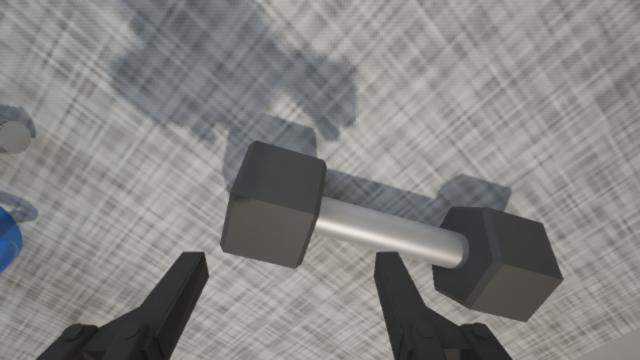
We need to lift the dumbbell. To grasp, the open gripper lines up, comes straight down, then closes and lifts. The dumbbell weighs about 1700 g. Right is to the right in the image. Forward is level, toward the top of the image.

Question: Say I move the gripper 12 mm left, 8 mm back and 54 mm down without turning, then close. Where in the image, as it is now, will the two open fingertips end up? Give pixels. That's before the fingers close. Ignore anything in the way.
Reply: (222, 211) and (336, 212)

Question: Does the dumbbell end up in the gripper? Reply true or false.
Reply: false

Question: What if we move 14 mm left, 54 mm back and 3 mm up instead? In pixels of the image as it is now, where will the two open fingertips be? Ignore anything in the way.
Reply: (193, 359) and (336, 358)

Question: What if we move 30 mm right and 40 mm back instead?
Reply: (287, 331) and (432, 331)
